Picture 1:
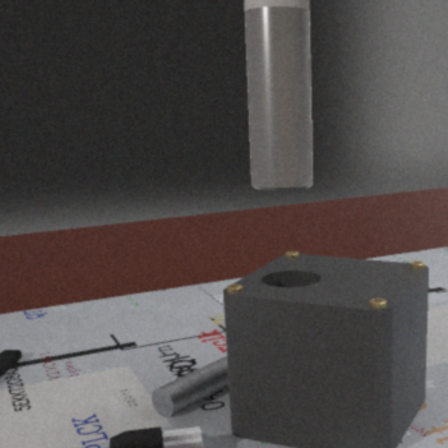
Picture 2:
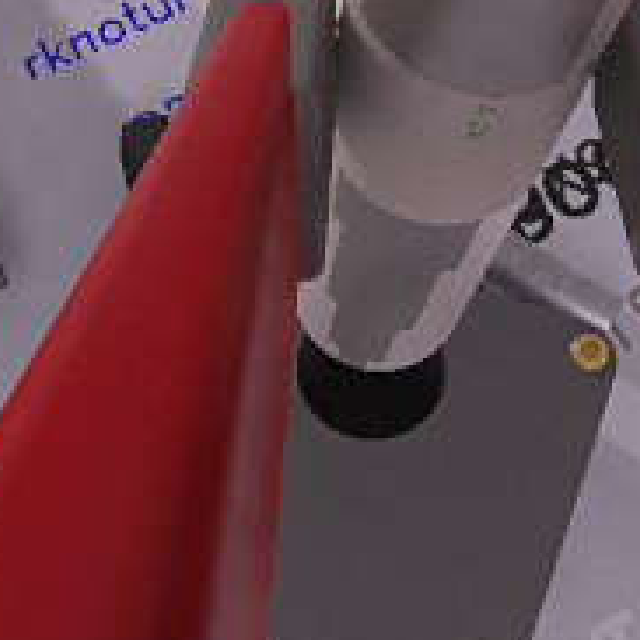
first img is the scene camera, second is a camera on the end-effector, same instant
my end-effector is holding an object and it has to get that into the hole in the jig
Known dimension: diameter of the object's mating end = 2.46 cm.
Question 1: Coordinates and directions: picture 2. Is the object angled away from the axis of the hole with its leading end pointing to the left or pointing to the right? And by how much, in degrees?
left, 4°

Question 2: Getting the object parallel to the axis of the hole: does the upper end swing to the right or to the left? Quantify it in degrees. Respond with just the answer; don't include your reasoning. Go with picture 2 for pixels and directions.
left, 4°

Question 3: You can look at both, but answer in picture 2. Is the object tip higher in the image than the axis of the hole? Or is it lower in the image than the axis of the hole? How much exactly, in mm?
higher, 2.4 mm
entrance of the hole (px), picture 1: (291, 278)
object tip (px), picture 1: (282, 187)
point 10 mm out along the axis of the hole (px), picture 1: (290, 255)
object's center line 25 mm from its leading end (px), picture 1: (280, 123)
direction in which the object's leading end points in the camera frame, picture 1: [0.02, 0.97, 0.24]
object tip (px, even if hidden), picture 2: (377, 292)
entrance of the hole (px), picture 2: (371, 368)
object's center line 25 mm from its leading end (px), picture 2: (396, 238)
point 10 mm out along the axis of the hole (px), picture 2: (373, 354)
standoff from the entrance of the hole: 38.0 mm
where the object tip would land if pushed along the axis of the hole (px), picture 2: (371, 354)
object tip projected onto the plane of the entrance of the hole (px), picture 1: (285, 278)

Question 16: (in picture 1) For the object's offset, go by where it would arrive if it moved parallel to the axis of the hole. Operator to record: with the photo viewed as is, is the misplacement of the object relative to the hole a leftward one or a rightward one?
Leftward

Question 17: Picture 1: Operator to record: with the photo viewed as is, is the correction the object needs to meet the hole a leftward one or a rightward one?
Rightward
